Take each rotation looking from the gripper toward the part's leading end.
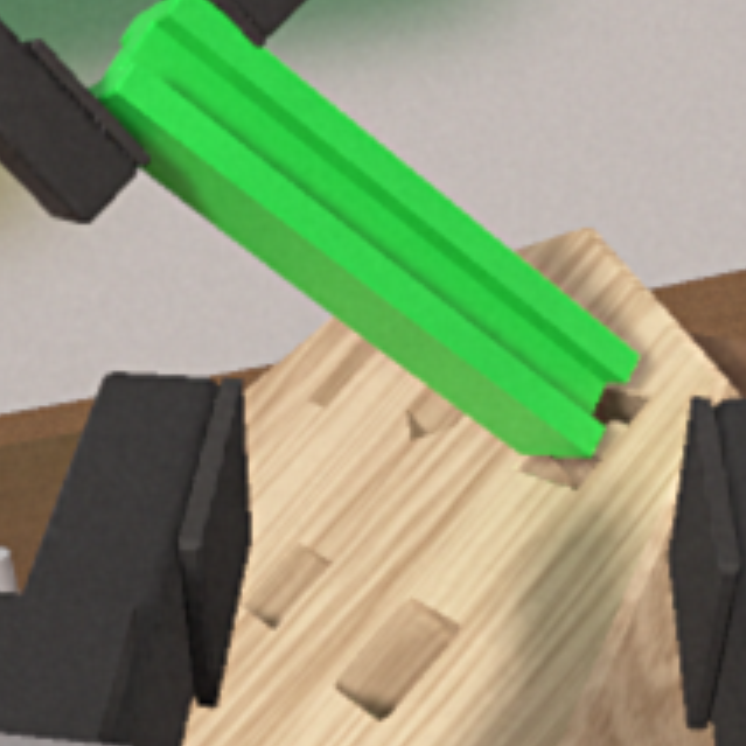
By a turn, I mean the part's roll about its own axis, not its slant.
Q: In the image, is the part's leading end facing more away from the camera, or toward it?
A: Away
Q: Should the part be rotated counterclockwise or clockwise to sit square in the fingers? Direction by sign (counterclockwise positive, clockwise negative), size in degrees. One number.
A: -9.9
